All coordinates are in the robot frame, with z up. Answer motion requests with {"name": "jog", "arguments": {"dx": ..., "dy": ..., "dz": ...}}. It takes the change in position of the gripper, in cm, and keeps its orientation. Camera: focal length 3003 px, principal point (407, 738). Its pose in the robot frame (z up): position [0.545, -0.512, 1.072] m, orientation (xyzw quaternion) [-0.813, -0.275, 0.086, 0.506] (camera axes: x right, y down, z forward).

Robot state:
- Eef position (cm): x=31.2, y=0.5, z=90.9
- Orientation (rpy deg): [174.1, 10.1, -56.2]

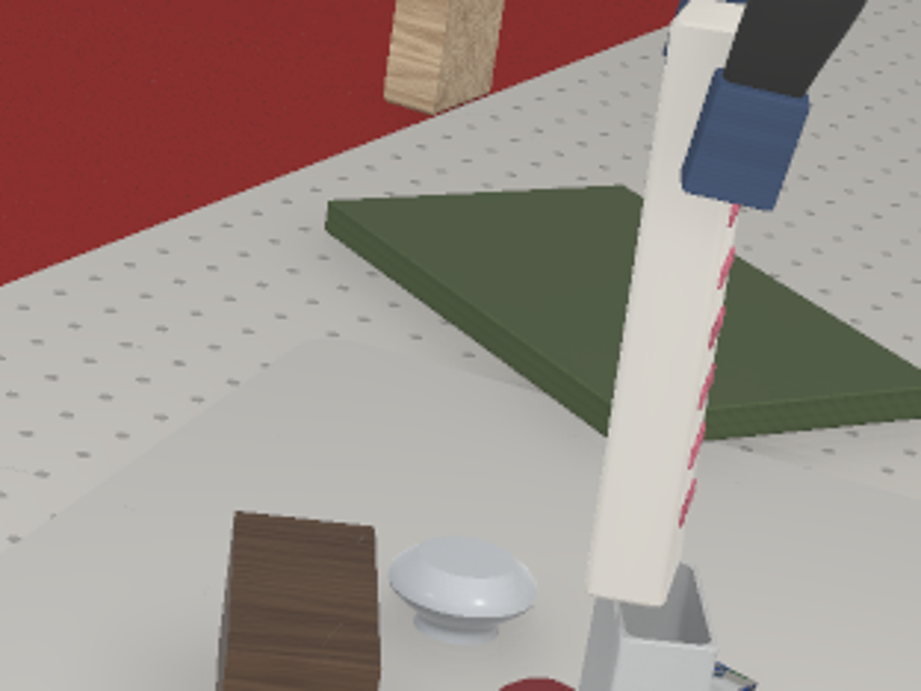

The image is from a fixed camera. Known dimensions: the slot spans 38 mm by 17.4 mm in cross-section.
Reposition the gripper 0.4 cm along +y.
{"name": "jog", "arguments": {"dx": 0.0, "dy": 0.4, "dz": 0.0}}
